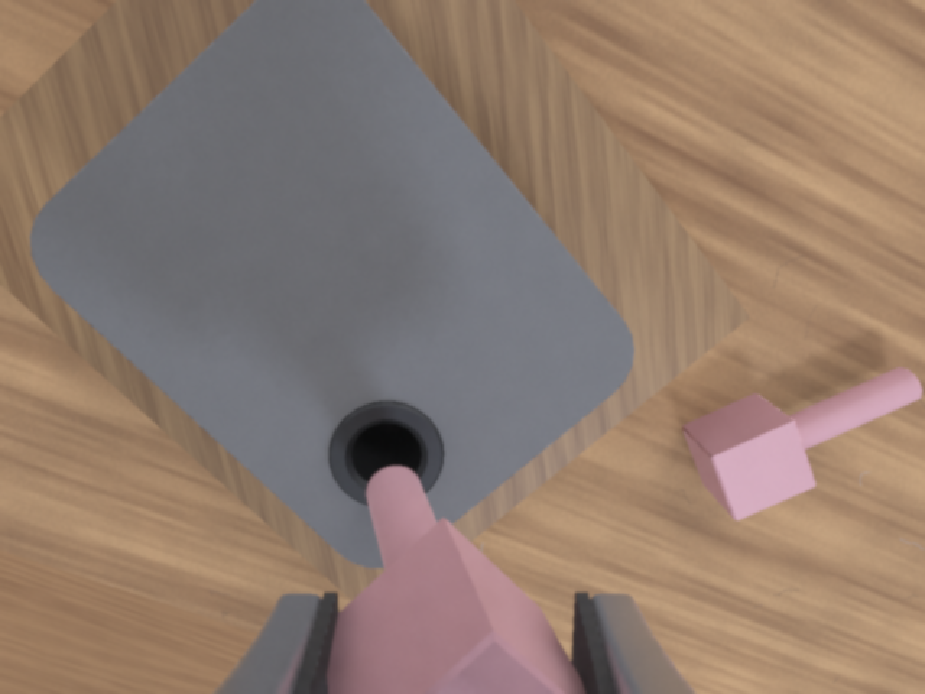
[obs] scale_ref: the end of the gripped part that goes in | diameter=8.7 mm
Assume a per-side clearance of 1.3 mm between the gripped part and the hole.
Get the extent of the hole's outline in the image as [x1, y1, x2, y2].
[351, 425, 422, 489]
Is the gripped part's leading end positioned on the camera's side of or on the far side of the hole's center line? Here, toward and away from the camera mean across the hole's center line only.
far side
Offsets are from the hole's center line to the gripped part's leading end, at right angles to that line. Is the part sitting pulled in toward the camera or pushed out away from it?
Pushed out away from the camera, 4 mm.
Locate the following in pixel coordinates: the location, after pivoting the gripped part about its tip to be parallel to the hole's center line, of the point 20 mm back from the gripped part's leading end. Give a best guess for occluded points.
(392, 560)
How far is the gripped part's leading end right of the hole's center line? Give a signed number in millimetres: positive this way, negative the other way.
+1
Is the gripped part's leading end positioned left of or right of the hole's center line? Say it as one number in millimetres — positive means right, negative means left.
+1
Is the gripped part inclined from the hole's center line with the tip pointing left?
yes
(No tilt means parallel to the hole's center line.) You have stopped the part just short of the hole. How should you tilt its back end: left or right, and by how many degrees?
Left, 9°
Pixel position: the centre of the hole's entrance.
(386, 457)
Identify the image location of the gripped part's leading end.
(393, 489)
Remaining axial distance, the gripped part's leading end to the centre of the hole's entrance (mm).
2 mm
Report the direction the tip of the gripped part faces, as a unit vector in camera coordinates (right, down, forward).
[-0.24, -0.27, 0.93]
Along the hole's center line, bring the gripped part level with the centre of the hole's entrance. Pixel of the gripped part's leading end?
(393, 482)
